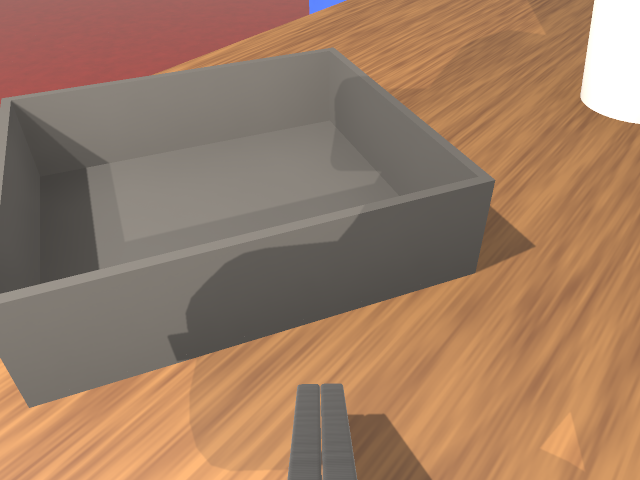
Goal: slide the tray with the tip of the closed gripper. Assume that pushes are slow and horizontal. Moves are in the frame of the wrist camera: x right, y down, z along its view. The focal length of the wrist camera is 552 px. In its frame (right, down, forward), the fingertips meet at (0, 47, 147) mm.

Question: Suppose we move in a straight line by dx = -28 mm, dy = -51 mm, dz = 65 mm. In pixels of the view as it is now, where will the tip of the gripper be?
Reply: (247, 229)

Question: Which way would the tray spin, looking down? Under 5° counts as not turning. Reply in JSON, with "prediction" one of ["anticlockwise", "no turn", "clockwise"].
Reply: {"prediction": "no turn"}

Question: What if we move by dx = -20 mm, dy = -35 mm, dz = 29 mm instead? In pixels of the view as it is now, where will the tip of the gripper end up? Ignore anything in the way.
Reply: (257, 278)
